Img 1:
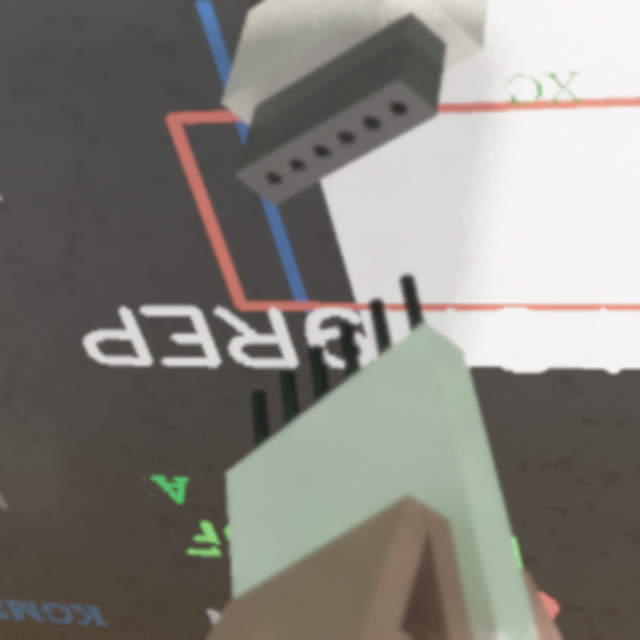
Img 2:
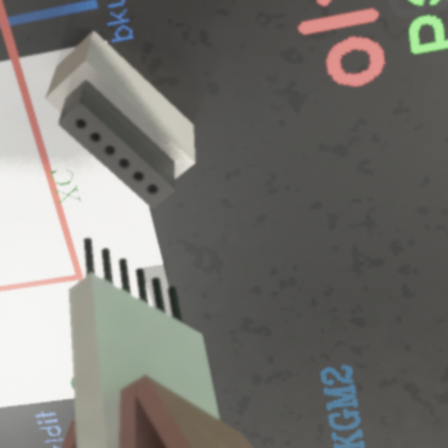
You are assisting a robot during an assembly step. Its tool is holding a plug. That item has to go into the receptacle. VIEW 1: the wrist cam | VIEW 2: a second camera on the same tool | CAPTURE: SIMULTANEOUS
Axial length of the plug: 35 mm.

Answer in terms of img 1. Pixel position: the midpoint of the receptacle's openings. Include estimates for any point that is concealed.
(333, 145)

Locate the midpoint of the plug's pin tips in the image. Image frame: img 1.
(331, 338)

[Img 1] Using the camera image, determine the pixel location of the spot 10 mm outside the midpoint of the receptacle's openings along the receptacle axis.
(317, 221)

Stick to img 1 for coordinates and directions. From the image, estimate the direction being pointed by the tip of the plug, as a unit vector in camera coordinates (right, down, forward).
[-0.08, -0.49, 0.87]

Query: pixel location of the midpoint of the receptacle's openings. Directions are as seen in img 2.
(117, 157)

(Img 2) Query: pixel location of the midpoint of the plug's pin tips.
(131, 265)

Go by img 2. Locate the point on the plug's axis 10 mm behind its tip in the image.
(139, 324)

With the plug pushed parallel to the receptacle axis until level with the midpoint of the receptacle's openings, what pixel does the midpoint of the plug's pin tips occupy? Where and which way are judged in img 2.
(138, 176)

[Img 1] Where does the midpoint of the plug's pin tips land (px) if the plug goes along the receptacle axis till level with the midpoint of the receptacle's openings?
(370, 124)

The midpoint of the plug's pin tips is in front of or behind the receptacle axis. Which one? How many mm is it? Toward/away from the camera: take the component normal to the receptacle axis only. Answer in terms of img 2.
behind, 3 mm

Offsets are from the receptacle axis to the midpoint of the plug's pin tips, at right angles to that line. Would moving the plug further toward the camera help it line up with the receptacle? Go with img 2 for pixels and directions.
Yes

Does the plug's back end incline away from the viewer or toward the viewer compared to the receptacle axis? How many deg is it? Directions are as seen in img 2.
away, 14.2°

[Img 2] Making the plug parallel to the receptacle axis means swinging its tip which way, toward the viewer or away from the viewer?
away

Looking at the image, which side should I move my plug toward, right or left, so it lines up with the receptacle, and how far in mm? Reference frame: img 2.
Left, 4 mm

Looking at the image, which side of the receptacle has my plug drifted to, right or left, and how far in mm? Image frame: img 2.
Right, 4 mm

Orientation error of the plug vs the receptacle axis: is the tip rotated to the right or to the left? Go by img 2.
left

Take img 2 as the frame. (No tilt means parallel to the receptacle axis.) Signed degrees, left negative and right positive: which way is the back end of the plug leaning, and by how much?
+10.3°
